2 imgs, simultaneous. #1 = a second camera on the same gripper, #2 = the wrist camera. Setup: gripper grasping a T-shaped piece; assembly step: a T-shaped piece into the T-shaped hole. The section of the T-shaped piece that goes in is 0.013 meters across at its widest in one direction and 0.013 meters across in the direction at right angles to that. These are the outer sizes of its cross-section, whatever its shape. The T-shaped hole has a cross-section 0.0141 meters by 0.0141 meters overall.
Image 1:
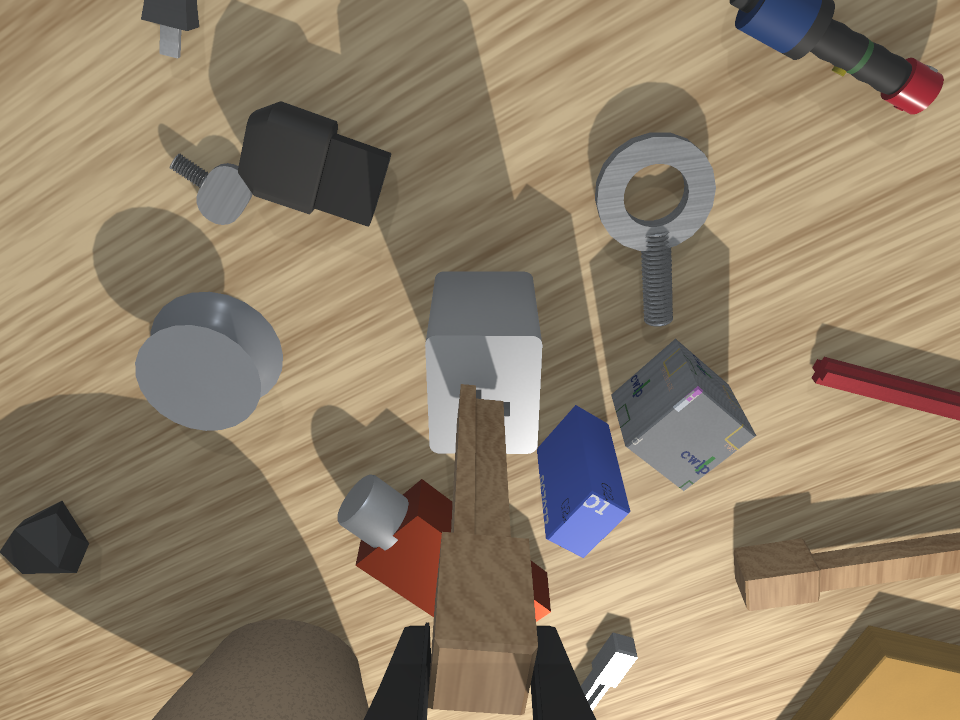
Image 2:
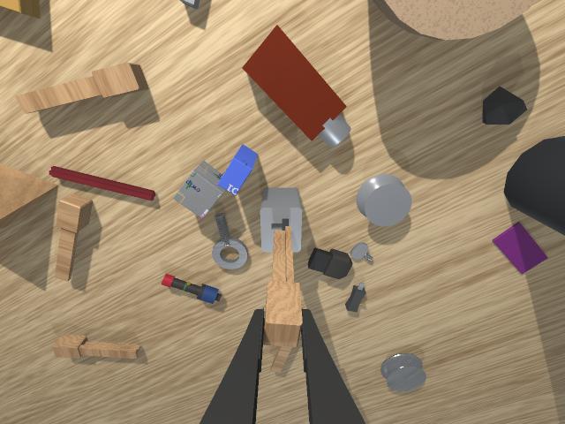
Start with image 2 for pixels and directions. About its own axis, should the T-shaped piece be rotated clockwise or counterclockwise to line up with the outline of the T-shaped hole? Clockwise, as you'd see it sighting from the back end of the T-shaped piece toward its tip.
counterclockwise
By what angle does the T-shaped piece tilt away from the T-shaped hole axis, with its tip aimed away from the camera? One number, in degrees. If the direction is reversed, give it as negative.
-2
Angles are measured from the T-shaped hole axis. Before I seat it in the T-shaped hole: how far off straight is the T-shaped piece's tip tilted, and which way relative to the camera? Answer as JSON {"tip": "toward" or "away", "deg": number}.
{"tip": "toward", "deg": 2}
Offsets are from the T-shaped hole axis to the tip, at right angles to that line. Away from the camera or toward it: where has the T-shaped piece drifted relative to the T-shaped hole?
Away from it
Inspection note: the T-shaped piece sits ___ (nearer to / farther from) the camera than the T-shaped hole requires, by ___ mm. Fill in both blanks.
Farther from, 3.9 mm
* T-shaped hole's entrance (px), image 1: (486, 409)
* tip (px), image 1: (480, 403)
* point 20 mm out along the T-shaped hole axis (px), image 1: (486, 449)
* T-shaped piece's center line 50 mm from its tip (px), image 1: (480, 513)
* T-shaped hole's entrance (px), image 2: (280, 226)
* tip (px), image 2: (282, 232)
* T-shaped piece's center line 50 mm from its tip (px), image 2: (282, 273)
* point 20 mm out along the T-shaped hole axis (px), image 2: (280, 238)
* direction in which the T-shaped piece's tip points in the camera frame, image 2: [0.00, -0.46, 0.89]
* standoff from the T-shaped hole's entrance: 2.8 mm
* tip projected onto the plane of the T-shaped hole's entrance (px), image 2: (282, 230)
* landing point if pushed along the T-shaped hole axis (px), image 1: (480, 398)
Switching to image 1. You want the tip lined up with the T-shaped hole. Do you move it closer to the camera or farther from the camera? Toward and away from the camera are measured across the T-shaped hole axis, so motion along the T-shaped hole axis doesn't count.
farther
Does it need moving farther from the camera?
Yes.
